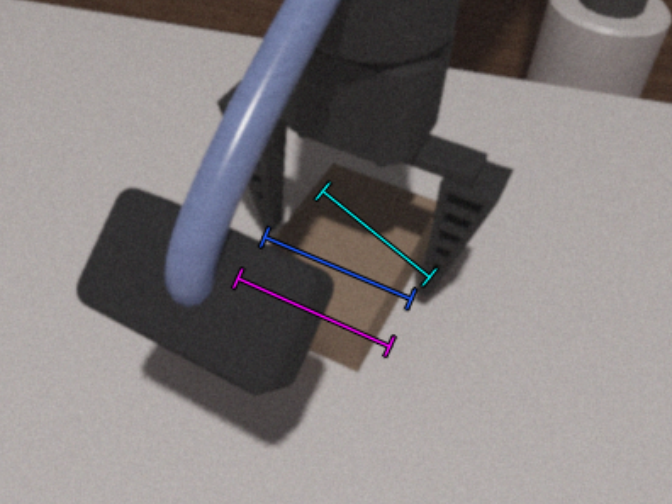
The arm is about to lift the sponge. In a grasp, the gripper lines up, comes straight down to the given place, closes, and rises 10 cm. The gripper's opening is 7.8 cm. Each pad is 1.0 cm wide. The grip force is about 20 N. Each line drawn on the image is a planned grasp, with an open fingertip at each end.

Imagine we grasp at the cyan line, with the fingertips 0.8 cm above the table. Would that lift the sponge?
Yes.
